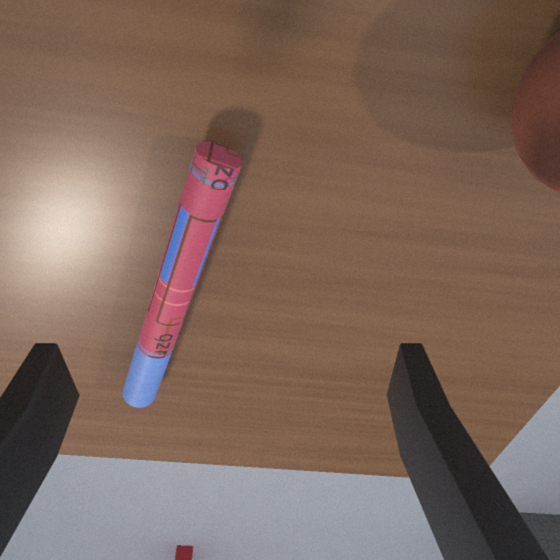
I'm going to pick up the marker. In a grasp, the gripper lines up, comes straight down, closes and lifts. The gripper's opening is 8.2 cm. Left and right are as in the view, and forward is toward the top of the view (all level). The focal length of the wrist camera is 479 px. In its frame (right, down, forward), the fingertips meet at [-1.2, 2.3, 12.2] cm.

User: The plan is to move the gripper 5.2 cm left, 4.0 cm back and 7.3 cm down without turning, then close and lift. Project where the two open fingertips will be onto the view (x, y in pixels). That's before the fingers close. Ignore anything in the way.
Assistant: [28, 294] and [223, 295]

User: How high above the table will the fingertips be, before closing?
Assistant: 0.5 cm

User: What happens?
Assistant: It's held firmly, and lifts cleanly.
